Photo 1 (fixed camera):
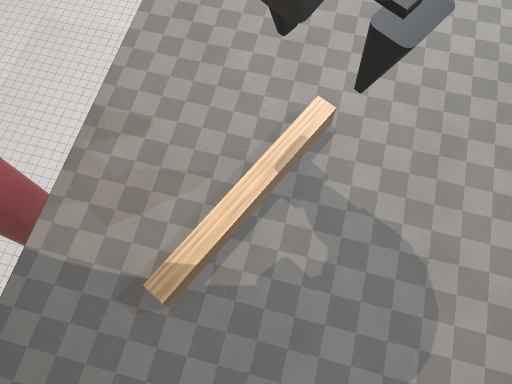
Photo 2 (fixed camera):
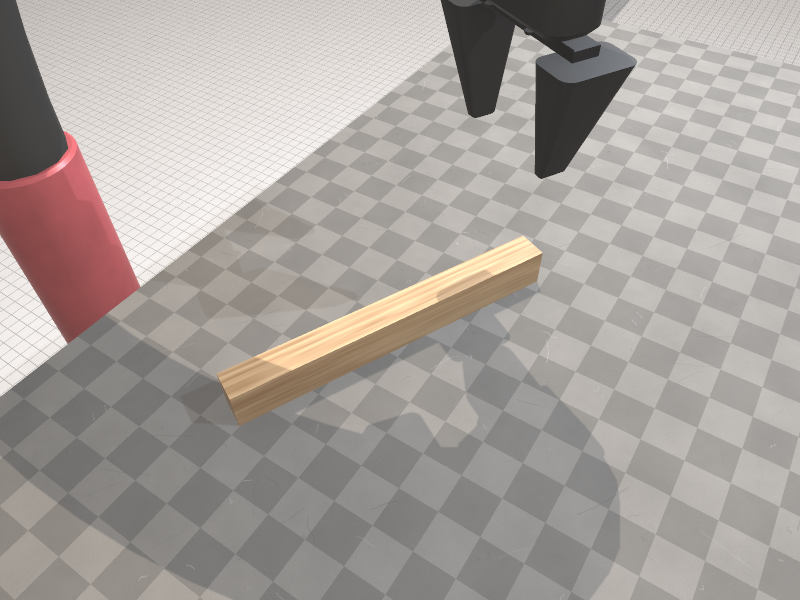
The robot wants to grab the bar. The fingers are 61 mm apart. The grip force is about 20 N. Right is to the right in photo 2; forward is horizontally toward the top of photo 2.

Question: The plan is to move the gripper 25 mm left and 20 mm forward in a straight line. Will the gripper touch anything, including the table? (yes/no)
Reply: no
